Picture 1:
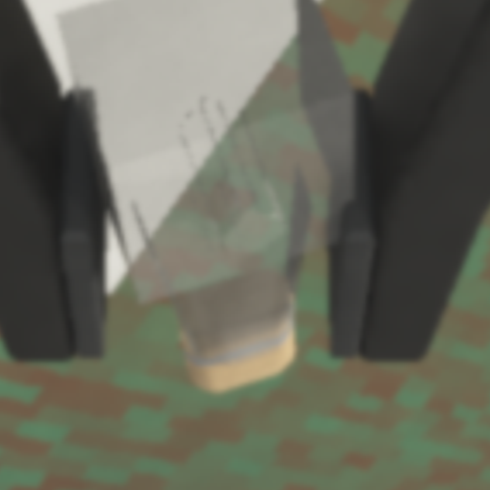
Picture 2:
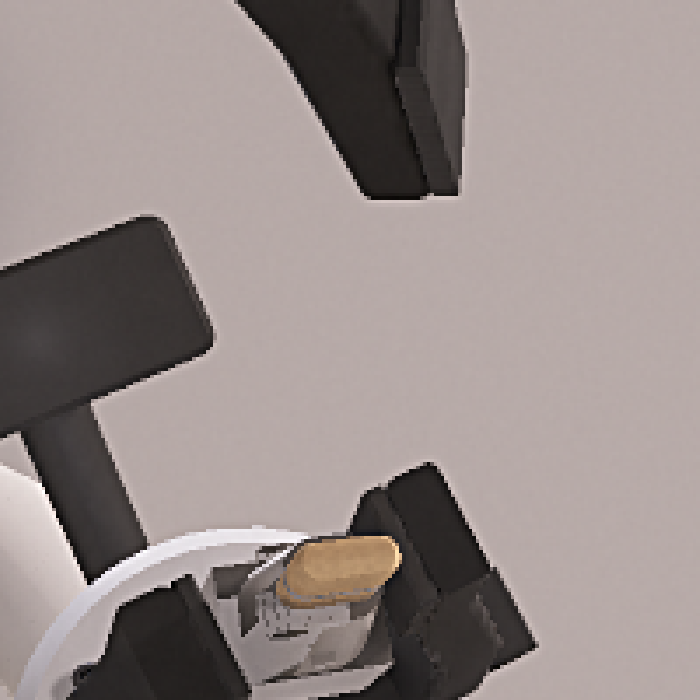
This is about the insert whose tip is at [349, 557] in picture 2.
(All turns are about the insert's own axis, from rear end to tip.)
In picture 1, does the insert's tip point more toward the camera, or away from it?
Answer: away

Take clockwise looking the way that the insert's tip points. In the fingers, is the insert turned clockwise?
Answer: no

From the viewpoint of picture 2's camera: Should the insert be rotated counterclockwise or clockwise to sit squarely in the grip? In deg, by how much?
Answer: counterclockwise, 17°

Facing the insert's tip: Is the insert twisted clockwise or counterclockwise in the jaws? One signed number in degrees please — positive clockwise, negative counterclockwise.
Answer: 17

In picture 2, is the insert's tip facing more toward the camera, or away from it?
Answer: toward
